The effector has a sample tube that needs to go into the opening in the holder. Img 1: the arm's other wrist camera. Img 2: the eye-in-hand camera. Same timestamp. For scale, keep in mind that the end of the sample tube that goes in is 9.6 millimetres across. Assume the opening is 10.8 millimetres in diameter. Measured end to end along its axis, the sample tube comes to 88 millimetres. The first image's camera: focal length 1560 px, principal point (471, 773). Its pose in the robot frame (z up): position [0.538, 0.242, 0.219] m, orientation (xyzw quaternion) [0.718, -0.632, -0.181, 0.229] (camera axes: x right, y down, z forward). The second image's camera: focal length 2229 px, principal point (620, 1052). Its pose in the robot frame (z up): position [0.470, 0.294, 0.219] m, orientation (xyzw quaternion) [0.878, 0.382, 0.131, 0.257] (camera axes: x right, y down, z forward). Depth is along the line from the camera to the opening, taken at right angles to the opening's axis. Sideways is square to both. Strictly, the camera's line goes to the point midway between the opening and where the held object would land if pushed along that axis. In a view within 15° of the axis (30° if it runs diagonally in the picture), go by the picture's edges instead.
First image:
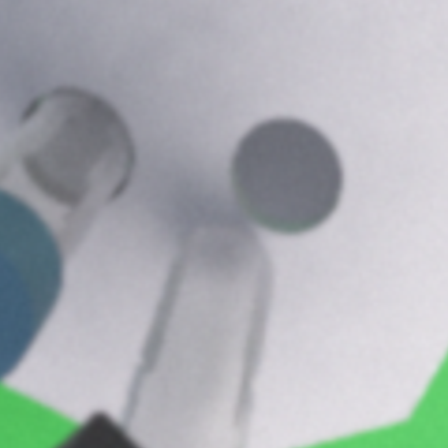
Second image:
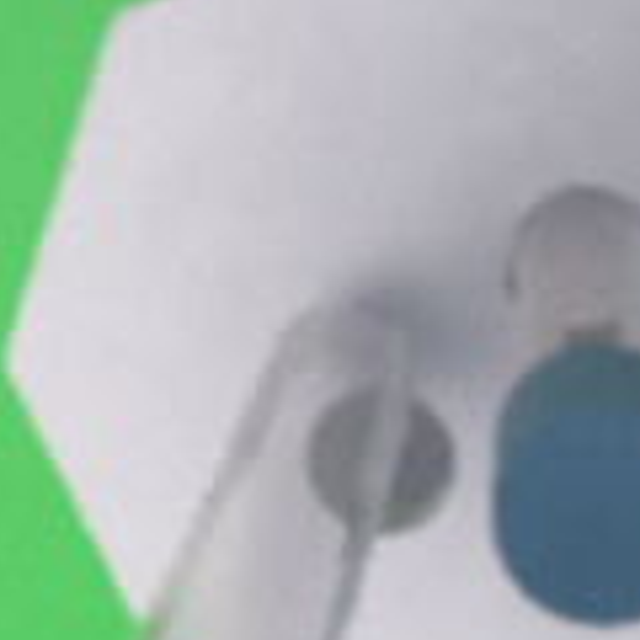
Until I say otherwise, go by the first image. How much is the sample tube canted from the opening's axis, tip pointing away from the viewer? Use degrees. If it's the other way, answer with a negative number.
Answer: -2
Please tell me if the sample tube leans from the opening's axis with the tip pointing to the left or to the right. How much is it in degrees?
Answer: Left, 2°
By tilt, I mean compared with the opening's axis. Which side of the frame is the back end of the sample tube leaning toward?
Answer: Right
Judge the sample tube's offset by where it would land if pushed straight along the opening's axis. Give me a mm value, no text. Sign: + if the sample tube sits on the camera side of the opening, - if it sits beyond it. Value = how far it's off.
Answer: -8.4
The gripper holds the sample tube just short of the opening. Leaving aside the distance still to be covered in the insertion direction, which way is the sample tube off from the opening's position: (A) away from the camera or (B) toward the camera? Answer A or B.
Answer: A
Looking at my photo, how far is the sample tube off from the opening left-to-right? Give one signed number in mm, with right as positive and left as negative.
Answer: -2.9 mm
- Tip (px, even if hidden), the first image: (224, 272)
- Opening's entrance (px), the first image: (287, 177)
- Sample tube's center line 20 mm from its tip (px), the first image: (204, 350)
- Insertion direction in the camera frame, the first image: [-0.03, -0.56, 0.83]
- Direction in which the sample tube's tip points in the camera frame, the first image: [-0.05, -0.59, 0.81]
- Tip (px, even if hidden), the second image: (345, 370)
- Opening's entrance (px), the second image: (381, 463)
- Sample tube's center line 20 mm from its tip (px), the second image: (309, 467)
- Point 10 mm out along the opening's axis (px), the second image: (373, 512)
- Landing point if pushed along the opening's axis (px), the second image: (353, 338)
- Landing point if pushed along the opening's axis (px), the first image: (231, 249)
